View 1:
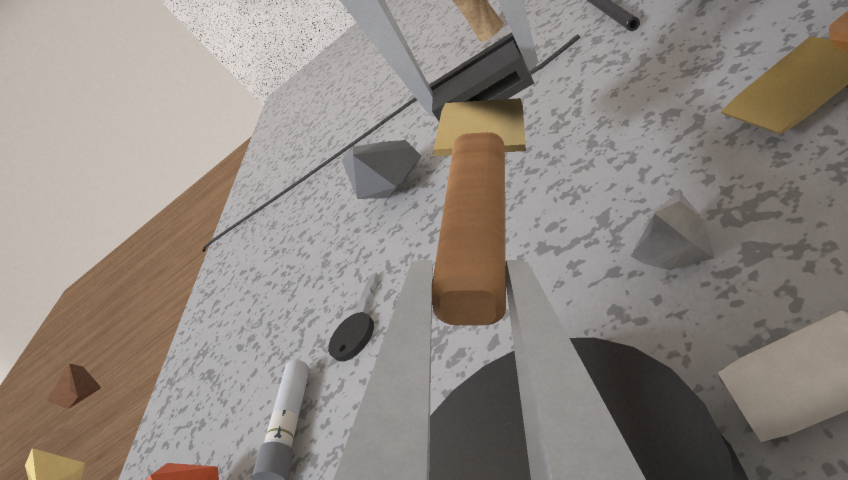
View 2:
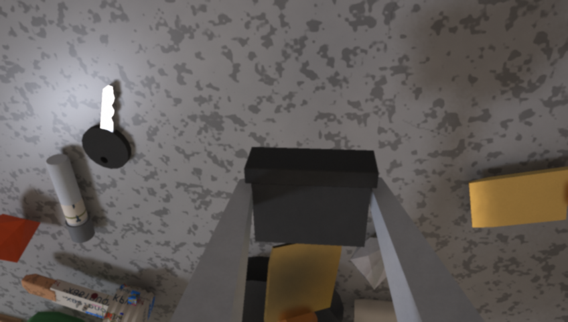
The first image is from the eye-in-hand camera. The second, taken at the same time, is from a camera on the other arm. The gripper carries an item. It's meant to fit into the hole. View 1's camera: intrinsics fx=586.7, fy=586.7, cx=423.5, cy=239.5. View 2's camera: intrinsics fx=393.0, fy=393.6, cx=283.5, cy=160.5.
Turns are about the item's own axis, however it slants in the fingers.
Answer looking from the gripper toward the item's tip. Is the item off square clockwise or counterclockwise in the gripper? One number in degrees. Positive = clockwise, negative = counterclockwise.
-6

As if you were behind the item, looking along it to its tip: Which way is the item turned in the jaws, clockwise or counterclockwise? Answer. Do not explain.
counterclockwise

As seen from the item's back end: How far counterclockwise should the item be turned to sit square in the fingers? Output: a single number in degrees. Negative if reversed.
-6

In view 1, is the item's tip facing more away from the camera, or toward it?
away

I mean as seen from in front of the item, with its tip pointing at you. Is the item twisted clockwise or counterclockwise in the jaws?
clockwise
